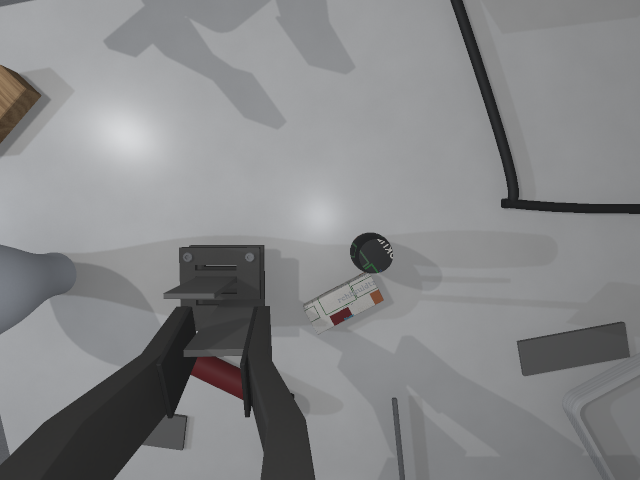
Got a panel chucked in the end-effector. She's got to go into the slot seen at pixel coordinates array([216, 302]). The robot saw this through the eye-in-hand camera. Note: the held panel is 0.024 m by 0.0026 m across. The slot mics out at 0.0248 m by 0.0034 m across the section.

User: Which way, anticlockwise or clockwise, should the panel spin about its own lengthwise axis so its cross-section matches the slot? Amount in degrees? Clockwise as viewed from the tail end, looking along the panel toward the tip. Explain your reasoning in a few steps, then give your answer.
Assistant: Across its tip, its midline runs from (222, 301) to (264, 301)
Matched to the slot, that would run from (222, 301) to (264, 301)
So it's rolled about 0°
So: 0°

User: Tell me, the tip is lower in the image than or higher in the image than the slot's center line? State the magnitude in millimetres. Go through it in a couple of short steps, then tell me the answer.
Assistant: Tip at (243, 301), slot at (216, 302)
Gap along the axis ≈ 6.3 mm
Pushed straight in, it lands at (246, 298)
Its miss has a component of 3.9 px toward the top of the picture
Scale that way ≈ 1.65 px/mm
Offset = 3.9 / 1.65 = 2.4 mm
So: 2.4 mm higher

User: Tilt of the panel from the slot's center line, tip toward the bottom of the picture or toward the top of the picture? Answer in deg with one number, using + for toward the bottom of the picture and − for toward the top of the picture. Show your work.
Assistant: Tip at (243, 301)
50 mm back along its center line: (227, 332)
If it were straight, that would be at (218, 330)
The difference has a component of 2.2 px toward the bottom of the picture
At about 2.28 px/mm, that's 2.2 / 2.28 = 1.0 mm
Its tail end leans asin(1.0 / 50) = 1° that way, so its tip points toward the top of the picture
So: -1

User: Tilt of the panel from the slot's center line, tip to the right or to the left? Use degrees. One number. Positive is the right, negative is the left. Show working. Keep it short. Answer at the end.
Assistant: Tip at (243, 301)
50 mm back along its center line: (227, 332)
If it were straight, that would be at (218, 330)
The difference has a component of 9.0 px to the right
At about 2.32 px/mm, that's 9.0 / 2.32 = 3.9 mm
Its tail end leans asin(3.9 / 50) = 4° that way, so its tip points to the left
So: -4
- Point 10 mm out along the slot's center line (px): (211, 307)
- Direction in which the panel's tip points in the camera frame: [-0.06, -0.08, 0.99]
